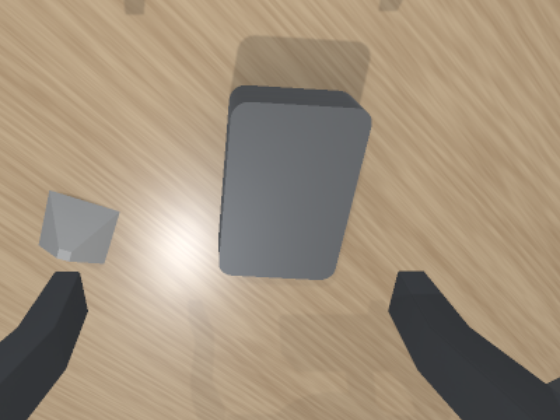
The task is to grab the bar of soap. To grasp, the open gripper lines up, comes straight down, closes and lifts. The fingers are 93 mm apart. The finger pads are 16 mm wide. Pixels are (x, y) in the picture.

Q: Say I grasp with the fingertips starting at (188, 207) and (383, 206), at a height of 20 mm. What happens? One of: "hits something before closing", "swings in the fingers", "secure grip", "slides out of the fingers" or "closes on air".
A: secure grip
